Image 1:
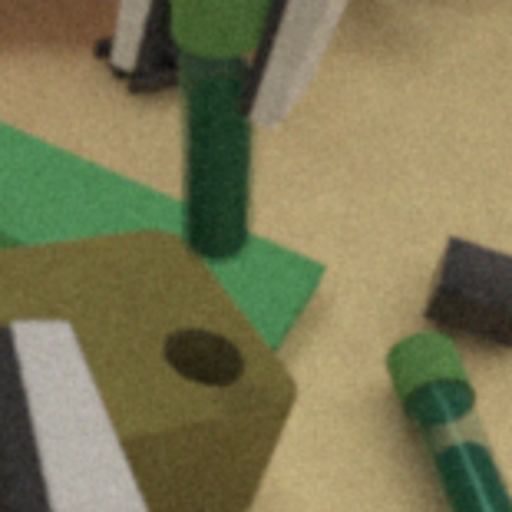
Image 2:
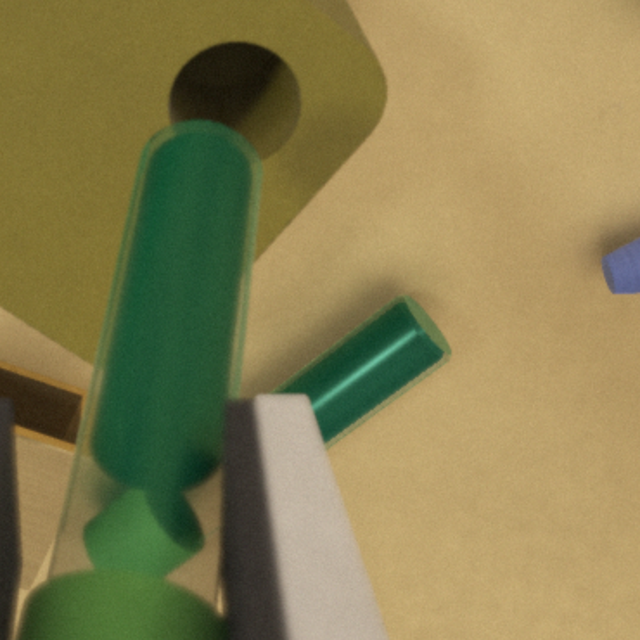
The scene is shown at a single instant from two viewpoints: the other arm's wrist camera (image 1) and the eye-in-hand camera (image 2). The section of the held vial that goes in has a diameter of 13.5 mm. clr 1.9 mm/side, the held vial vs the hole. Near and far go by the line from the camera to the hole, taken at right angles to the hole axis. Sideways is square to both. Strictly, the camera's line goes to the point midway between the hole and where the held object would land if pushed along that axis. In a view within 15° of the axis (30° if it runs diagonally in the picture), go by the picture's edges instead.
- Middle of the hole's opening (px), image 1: [204, 356]
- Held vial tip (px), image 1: [216, 242]
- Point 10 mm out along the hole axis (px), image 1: [216, 321]
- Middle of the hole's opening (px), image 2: [234, 105]
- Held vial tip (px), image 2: [201, 165]
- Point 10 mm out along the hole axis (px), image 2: [239, 134]
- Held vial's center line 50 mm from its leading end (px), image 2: [137, 555]
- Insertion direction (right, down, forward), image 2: [0.00, -0.46, 0.89]
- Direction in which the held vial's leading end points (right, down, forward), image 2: [0.13, -0.68, 0.72]
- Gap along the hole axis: 26.1 mm
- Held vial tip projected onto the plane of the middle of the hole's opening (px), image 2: [193, 85]
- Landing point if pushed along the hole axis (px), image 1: [185, 337]
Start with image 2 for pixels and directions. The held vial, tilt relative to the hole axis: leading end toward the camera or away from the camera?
Toward
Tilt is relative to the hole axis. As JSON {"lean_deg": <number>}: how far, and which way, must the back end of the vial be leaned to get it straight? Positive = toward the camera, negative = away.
{"lean_deg": 15}
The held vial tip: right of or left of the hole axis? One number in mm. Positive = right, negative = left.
-4.9
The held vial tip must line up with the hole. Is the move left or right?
Right
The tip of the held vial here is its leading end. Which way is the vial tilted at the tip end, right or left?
Right
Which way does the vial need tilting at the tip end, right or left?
Left
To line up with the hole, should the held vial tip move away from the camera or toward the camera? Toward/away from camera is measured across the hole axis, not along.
Away
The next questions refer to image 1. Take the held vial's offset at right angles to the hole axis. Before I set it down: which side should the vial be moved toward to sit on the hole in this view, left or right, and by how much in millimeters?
Right, 4.8 millimeters
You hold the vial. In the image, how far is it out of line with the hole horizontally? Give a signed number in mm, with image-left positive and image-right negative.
+4.8 mm
